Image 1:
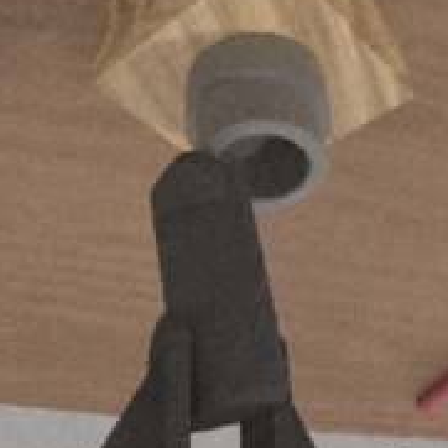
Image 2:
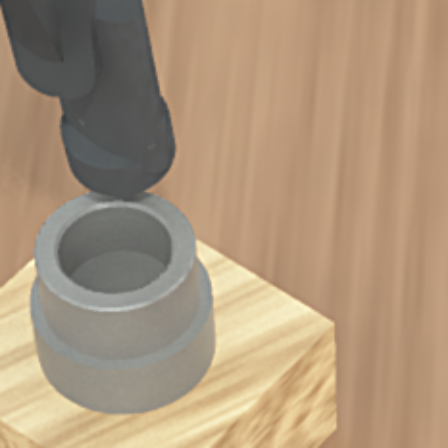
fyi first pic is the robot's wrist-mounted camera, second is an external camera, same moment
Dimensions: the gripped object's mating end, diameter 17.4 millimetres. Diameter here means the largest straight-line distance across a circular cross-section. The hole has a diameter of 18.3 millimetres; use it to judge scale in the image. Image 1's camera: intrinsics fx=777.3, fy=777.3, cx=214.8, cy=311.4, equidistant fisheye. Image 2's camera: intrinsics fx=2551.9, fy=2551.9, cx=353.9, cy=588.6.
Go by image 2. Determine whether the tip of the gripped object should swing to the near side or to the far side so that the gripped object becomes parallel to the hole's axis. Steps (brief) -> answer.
Tip at (127, 175)
20 mm back along its center line: (110, 101)
If it were straight, that would be at (117, 87)
The difference has a component of 12.8 px to the near side
At about 4.68 px/mm, that's 12.8 / 4.68 = 2.7 mm
Its rear end leans asin(2.7 / 20) = 8° that way, so its tip points to the far side
Final answer: Near side

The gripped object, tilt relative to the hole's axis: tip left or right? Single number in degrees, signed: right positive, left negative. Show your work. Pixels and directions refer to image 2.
Tip at (127, 175)
20 mm back along its center line: (110, 101)
If it were straight, that would be at (117, 87)
The difference has a component of 8.6 px left
At about 6.47 px/mm, that's 8.6 / 6.47 = 1.3 mm
Its rear end leans asin(1.3 / 20) = 4° that way, so its tip points right
Final answer: 4

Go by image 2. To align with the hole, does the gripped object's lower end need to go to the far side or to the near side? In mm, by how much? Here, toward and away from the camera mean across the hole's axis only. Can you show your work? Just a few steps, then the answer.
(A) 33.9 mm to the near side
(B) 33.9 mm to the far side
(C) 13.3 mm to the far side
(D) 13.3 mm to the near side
Image 2: tip at (127, 175), hole at (114, 246)
Image 1: tip at (192, 164), hole at (261, 169)
Let g be the gap along the axis, d the offset away from image 2's camera, and s the offset to the right in image 2
s ≈ 3.3 mm
In image 2 it looks 11.1 mm out along the axis: 0.66 g + 0.75 d = 11.1
In image 1 it looks -12.7 mm across the axis (right is positive): -0.99 d + 0.13 s = -12.7
Solving: g = 1.7 mm, d = 13.3 mm
Final answer: D
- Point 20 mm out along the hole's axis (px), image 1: (266, 252)
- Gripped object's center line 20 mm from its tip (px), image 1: (207, 252)
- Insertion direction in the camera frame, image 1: [-0.01, -0.84, 0.54]
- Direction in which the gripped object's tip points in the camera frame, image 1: [-0.15, -0.87, 0.47]
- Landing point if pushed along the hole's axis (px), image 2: (128, 183)
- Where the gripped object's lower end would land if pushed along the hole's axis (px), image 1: (192, 156)

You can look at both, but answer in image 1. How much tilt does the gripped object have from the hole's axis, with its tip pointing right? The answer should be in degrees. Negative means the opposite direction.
-8
